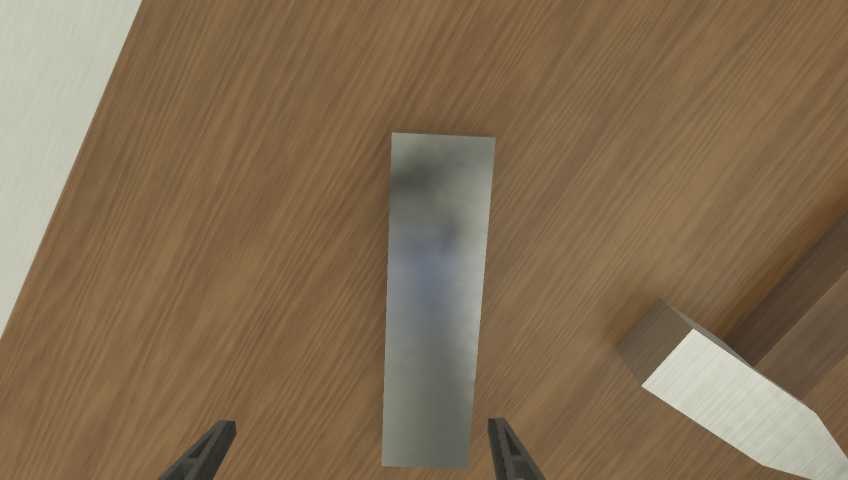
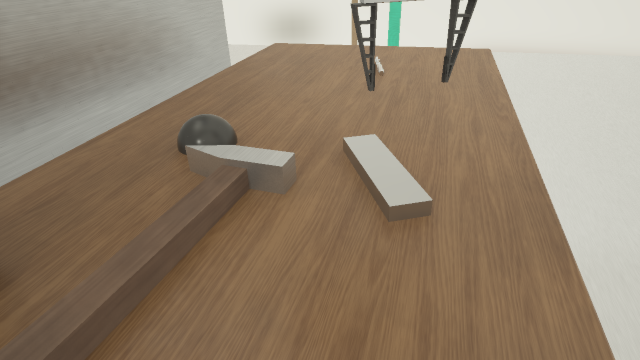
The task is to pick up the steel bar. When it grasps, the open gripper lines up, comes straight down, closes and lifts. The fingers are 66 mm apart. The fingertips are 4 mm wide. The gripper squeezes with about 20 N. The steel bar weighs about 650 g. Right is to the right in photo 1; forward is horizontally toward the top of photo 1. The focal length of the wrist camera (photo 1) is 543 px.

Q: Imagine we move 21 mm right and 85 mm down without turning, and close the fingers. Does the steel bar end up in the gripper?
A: Yes

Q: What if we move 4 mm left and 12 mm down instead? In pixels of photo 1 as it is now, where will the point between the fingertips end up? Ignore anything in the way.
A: (352, 400)

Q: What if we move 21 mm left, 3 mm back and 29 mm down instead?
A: (304, 377)

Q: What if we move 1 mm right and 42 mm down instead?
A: (377, 348)

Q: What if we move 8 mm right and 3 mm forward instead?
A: (392, 415)

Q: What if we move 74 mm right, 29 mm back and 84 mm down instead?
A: (559, 363)

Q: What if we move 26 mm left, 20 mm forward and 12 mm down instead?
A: (267, 337)
